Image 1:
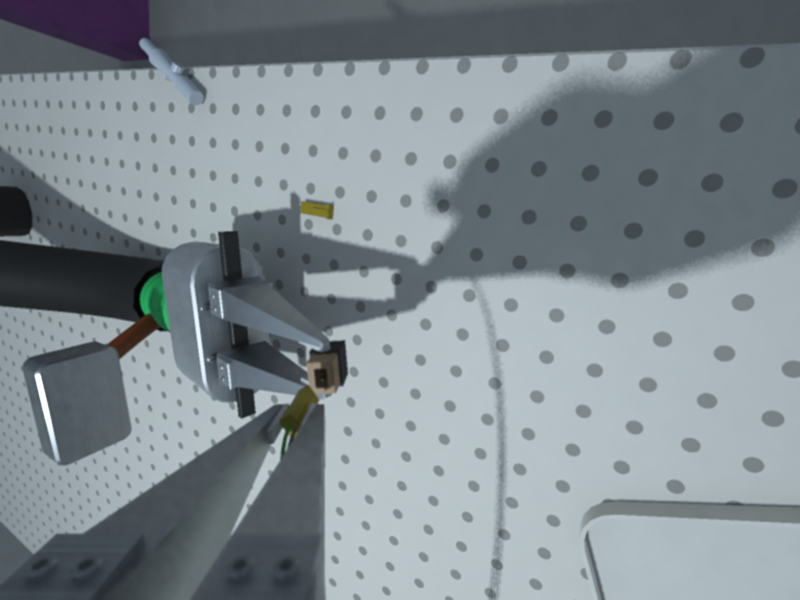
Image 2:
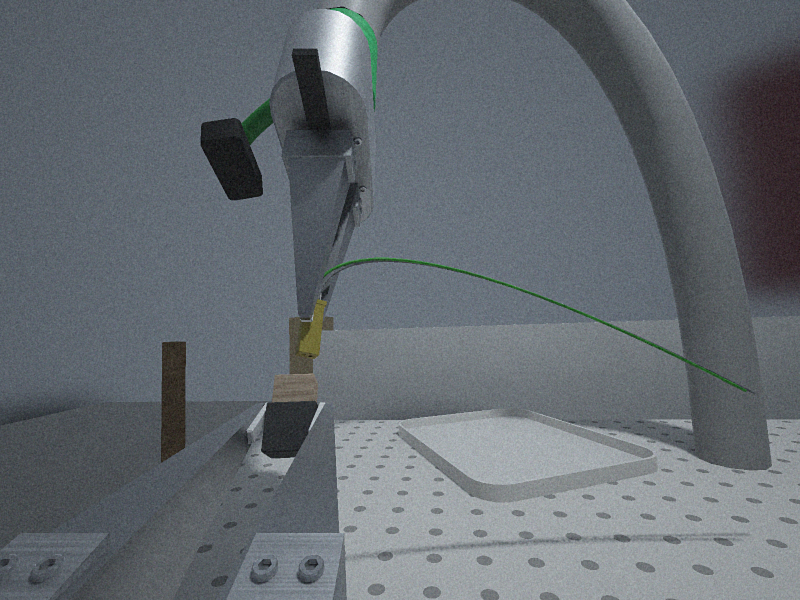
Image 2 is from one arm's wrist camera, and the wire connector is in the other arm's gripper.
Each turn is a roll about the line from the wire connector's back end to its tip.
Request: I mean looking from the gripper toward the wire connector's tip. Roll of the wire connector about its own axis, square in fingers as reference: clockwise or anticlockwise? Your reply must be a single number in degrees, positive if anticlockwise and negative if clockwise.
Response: +32
